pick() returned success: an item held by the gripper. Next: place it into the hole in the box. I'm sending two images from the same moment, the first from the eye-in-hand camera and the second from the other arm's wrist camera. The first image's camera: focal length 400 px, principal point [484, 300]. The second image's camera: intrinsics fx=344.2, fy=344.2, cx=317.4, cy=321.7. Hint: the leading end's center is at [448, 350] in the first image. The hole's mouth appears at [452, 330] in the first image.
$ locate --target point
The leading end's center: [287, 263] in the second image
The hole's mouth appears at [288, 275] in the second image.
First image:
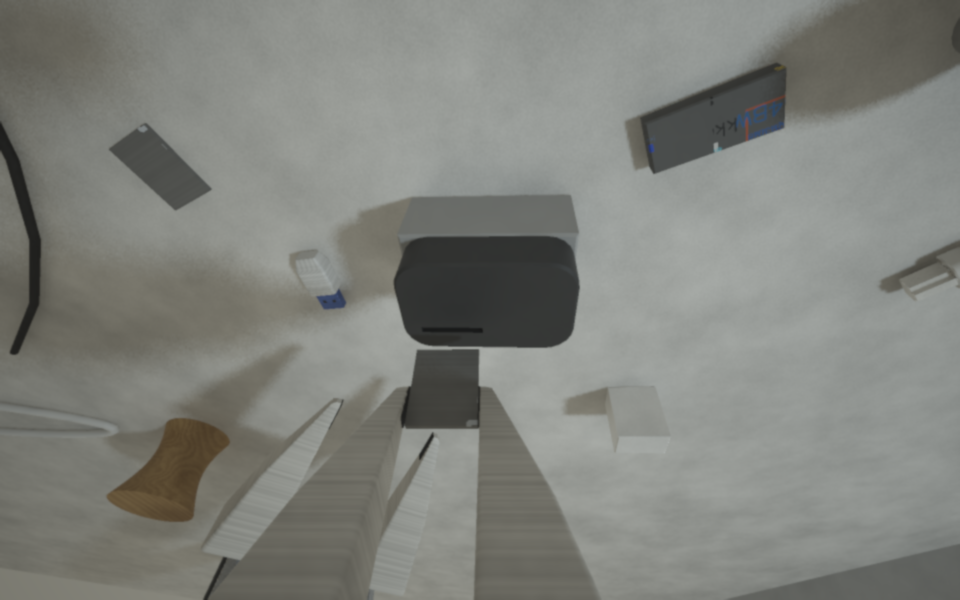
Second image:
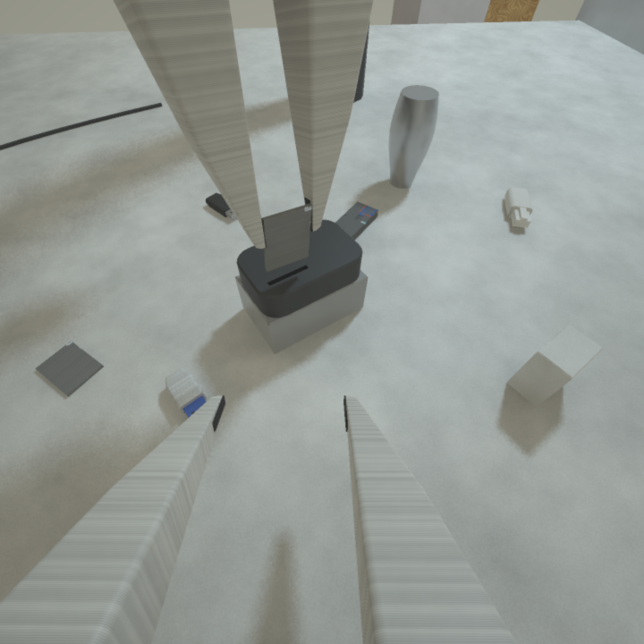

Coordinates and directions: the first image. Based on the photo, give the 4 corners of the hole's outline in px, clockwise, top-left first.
[421, 327], [482, 327], [482, 332], [422, 332]
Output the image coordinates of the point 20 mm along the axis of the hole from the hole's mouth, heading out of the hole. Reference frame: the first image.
[445, 369]
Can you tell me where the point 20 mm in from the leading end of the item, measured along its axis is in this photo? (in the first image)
[444, 395]
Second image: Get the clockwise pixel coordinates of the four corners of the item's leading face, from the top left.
[265, 269], [306, 254], [308, 257], [267, 272]
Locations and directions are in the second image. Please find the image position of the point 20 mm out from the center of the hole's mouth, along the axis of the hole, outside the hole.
[285, 247]
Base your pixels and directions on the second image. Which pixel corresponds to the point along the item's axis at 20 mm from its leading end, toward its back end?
[287, 232]
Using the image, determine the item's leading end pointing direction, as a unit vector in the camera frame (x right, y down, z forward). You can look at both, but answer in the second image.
[-0.07, 0.58, 0.81]
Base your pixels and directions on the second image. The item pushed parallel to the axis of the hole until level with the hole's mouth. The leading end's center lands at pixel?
[288, 276]
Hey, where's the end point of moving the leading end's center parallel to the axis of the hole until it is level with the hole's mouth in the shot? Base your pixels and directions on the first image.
[451, 331]
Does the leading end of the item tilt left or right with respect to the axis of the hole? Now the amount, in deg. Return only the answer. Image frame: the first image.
3.4 deg left
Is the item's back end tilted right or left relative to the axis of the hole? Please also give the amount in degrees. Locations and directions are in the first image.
3.4 deg right
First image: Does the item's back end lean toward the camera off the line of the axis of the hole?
No
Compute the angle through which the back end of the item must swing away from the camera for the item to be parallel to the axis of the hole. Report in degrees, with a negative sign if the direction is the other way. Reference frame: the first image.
-2.2
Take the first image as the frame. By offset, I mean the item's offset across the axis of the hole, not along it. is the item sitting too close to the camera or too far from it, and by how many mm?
too far from the camera, 1.1 mm
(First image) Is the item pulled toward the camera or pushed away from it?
pushed
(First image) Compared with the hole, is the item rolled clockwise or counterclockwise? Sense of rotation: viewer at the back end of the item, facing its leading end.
Clockwise
